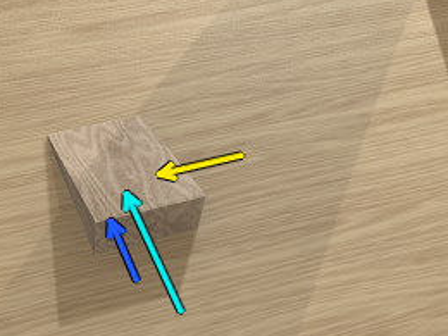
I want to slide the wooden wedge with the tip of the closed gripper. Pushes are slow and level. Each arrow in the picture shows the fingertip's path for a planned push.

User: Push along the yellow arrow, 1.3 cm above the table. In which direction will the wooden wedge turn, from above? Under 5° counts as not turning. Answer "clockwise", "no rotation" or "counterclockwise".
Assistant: no rotation
